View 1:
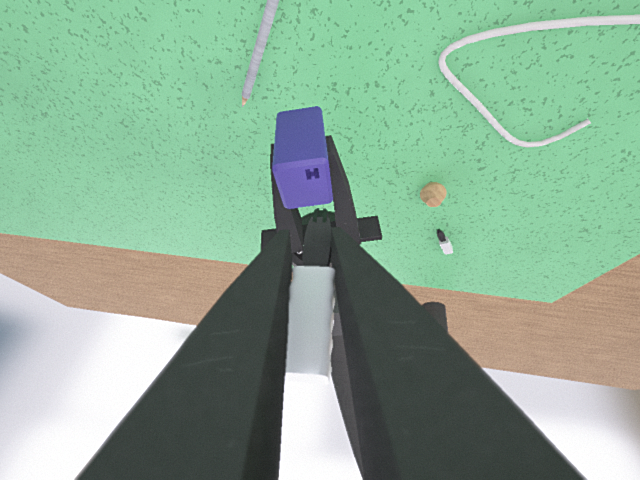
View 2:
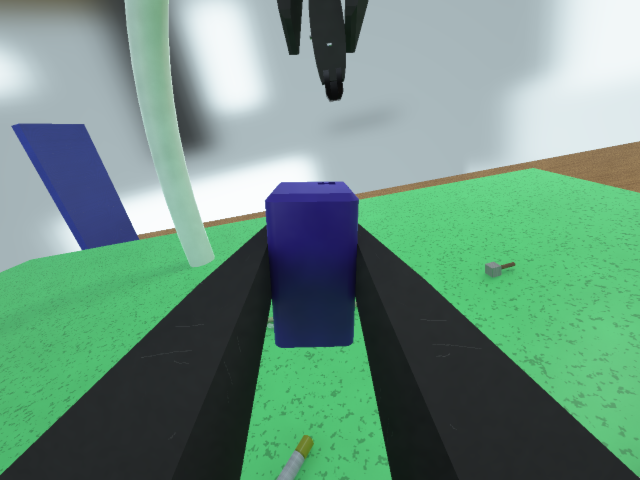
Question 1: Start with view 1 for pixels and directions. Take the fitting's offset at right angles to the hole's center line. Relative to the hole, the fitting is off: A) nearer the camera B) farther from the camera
A
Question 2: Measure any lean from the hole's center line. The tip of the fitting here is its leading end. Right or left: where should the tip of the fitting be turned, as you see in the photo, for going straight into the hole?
left
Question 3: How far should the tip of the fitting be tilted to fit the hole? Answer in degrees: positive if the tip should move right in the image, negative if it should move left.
-8°
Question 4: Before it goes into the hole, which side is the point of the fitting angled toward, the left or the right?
It's angled toward the right.
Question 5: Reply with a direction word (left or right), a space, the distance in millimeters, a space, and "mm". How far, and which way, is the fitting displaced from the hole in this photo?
right 3 mm
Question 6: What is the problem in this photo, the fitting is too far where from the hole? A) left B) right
B
